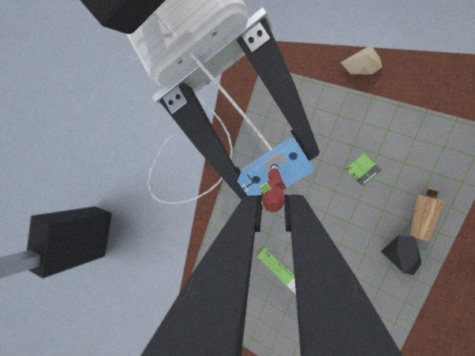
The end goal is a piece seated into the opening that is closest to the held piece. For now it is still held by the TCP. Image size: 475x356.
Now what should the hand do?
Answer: It's lined up and straight, so push it straight in.
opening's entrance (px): (274, 168)
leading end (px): (274, 168)
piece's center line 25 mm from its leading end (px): (274, 180)
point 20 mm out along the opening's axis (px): (274, 177)
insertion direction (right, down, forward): [0.05, -0.31, 0.95]
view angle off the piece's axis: 17 degrees
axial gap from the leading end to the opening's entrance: 1.1 mm
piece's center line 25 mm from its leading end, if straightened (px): (274, 180)
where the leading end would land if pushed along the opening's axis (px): (274, 168)
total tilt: 0 degrees
